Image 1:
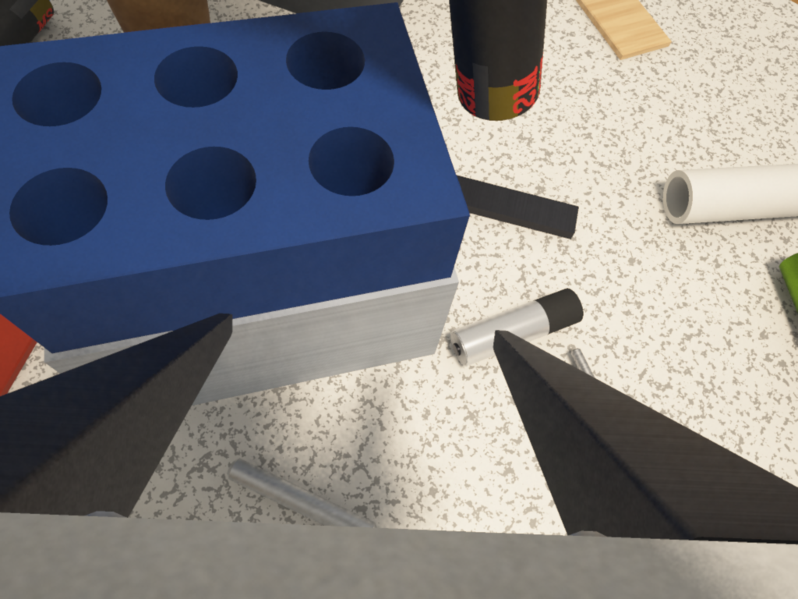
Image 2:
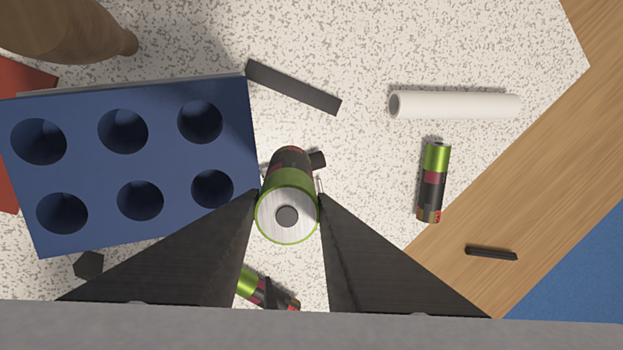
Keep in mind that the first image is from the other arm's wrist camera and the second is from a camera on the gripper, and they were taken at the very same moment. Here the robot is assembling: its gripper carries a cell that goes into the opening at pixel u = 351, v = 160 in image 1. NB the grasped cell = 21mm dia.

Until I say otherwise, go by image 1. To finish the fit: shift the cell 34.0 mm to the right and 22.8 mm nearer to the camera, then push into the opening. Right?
Not yet. That move goes the wrong way. Swing the cell's rear end 12° to the right, pivoting on its tip. Move the cell 34.0 mm to the left and 22.8 mm nearer to the camera. Then slide it straight in.
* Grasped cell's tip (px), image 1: (498, 89)
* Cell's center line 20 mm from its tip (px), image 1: (498, 25)
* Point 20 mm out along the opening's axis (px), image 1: (351, 103)
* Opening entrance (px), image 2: (212, 189)
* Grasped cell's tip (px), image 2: (290, 165)
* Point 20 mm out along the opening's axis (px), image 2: (212, 203)
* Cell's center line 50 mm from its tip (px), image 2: (288, 196)
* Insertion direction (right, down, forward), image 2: [-0.25, -0.27, 0.93]
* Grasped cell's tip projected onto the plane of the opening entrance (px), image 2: (287, 161)
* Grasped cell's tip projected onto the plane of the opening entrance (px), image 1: (492, 111)
